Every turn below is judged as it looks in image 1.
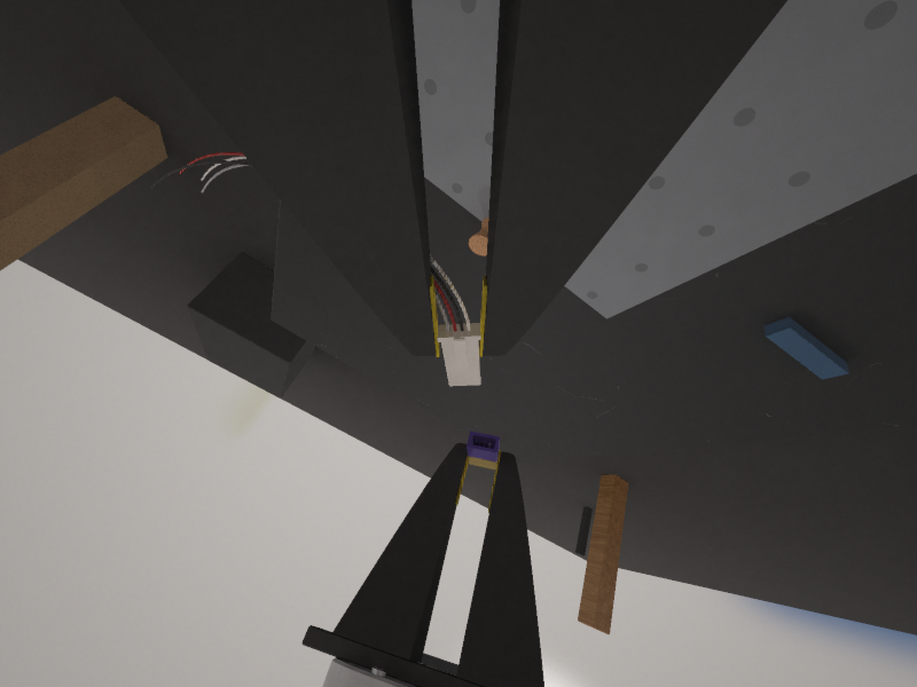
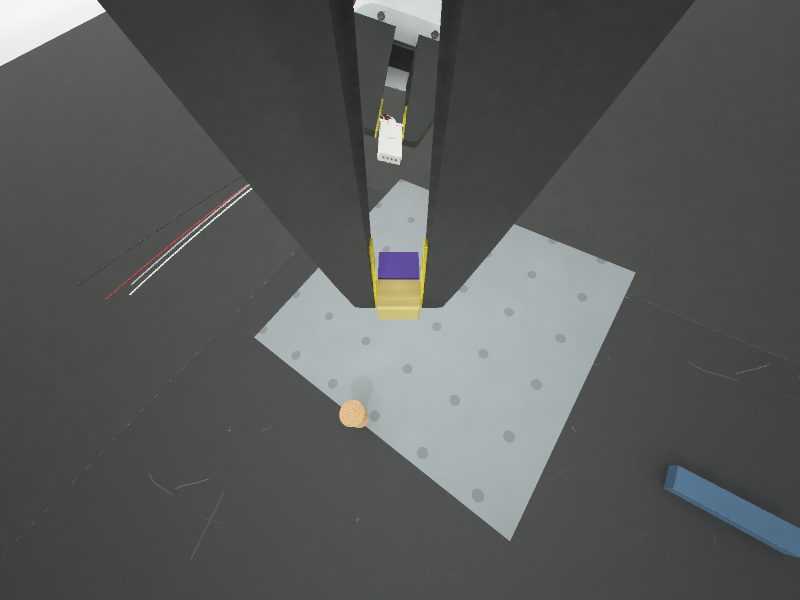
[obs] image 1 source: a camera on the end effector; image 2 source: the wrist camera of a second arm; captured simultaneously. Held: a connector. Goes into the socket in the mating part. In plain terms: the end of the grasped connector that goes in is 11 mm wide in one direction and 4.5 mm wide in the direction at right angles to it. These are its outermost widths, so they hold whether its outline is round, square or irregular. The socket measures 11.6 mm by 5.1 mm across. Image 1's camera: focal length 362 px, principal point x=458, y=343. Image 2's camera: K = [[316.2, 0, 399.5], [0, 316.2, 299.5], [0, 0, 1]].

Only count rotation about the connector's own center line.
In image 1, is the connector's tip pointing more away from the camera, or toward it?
away
